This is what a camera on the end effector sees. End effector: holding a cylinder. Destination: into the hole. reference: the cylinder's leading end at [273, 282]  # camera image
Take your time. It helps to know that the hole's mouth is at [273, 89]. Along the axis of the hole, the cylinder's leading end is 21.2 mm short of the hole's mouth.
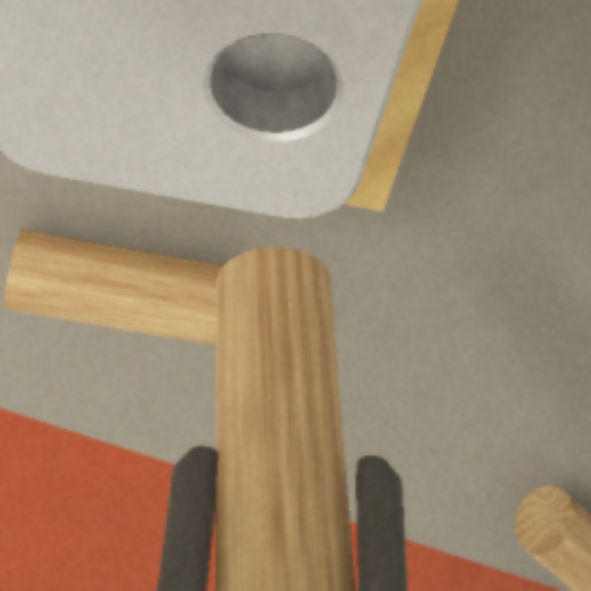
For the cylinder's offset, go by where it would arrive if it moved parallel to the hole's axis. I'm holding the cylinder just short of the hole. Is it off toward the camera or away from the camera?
It's off away from the camera.
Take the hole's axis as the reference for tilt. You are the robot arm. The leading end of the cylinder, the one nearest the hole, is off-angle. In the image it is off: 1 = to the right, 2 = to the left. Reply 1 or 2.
2
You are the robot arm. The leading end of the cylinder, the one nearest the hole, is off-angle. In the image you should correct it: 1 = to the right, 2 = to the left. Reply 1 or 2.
1
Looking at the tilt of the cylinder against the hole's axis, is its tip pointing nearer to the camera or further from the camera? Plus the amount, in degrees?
Nearer, 6°
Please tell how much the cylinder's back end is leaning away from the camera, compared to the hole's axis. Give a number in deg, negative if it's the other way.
6
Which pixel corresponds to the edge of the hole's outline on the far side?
[270, 136]
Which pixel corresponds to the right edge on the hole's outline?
[336, 93]
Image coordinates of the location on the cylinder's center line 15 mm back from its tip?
[279, 424]
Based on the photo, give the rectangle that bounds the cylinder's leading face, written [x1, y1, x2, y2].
[216, 247, 330, 314]
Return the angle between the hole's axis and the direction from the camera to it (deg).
40°
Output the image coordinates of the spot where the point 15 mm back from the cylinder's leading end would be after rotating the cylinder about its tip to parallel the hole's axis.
[266, 413]
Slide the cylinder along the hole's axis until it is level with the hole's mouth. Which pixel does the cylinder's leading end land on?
[281, 137]
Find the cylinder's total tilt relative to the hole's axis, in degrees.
8°
